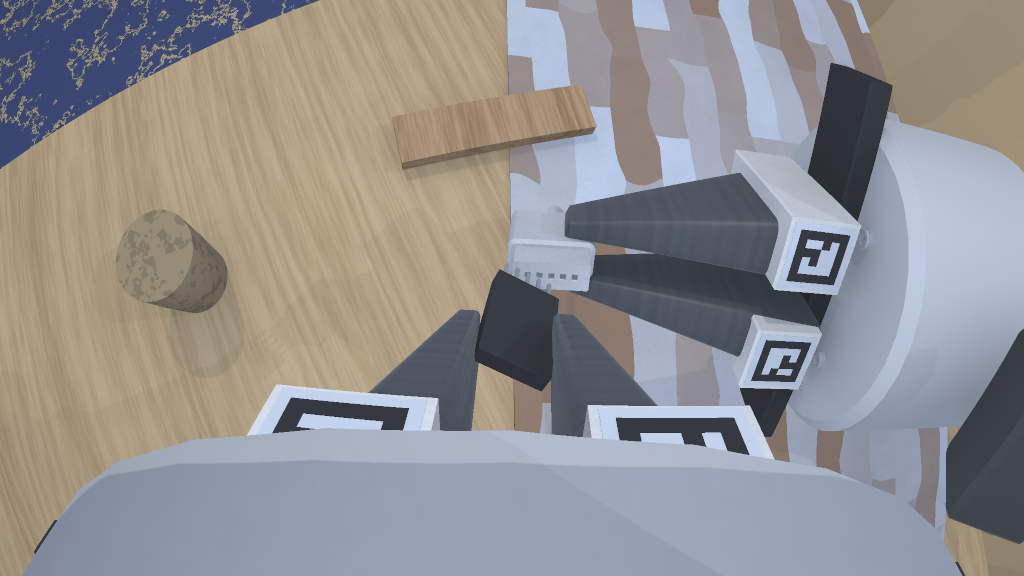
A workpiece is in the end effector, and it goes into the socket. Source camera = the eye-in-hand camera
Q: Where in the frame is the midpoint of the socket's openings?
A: (551, 276)

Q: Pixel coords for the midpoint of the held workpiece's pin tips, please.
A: (528, 274)

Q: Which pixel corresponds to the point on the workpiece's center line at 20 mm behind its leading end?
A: (517, 331)

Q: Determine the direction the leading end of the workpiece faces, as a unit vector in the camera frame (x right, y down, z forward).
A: [0.12, -0.54, 0.83]

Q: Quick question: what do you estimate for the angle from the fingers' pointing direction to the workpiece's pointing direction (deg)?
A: 7

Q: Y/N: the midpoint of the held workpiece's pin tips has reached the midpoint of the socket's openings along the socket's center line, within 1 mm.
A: yes

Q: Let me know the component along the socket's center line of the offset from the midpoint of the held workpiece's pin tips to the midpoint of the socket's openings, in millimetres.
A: 0.5

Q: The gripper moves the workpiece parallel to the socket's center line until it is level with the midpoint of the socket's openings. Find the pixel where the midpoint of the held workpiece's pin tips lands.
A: (528, 273)

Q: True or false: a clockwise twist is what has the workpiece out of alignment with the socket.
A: True

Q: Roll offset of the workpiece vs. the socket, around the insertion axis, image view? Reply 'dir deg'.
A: cw 25

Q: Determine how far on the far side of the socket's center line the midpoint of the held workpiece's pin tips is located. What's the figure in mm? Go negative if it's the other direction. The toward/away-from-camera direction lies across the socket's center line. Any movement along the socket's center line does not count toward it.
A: -0.6

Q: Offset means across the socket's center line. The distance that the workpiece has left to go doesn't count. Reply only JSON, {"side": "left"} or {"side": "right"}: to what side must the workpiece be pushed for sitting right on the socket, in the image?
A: {"side": "right"}

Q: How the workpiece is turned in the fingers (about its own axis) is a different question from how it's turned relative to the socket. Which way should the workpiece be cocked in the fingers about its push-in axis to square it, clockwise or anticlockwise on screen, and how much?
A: anticlockwise, 25°

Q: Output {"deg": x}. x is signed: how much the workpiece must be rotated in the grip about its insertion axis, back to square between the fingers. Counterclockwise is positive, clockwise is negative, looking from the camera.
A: {"deg": 25}

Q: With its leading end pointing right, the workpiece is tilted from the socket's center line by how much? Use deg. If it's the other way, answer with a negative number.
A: 4

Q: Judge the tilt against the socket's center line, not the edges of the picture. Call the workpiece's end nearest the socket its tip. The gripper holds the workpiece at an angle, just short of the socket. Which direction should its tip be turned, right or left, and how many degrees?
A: Left, 4 degrees

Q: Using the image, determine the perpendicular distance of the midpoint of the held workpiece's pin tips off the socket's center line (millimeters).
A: 4.9
